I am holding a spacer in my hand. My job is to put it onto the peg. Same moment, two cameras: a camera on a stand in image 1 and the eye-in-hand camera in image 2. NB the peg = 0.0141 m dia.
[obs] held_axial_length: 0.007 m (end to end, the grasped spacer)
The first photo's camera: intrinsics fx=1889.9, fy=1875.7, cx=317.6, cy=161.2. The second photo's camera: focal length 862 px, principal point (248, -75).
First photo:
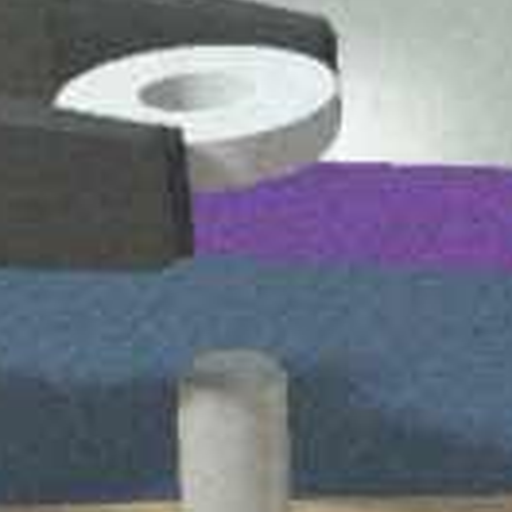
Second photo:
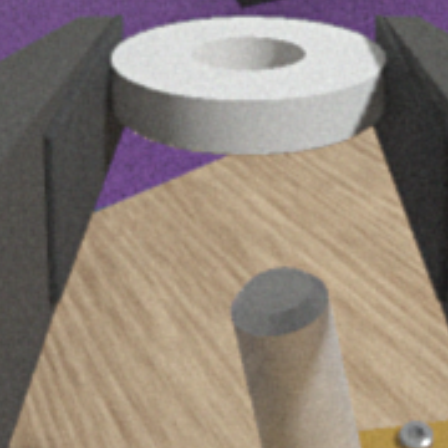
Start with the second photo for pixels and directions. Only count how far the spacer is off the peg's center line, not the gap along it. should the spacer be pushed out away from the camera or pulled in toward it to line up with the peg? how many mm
pushed out away from the camera, 2.4 mm

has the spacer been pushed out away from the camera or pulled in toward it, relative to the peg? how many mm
pulled in toward the camera, 2.4 mm

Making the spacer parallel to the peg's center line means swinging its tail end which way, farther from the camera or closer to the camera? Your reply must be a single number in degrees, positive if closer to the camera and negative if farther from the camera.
+2

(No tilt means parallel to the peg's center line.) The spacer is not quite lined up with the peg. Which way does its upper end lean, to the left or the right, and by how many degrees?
To the right, 12°

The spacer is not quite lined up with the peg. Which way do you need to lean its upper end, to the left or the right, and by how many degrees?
To the left, 12°
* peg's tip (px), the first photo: (231, 361)
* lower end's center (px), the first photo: (200, 139)
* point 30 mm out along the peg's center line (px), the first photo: (223, 132)
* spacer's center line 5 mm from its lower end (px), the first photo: (197, 102)
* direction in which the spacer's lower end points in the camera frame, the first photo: [0.06, 0.92, 0.38]
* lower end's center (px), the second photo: (248, 101)
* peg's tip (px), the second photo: (276, 289)
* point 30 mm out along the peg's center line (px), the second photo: (233, 92)
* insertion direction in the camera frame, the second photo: [0.20, 0.96, 0.21]
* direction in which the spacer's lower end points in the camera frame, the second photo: [0.00, 0.99, 0.15]
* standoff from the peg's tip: 2.93 cm
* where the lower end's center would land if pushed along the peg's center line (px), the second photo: (291, 296)
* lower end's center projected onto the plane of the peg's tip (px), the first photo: (208, 363)
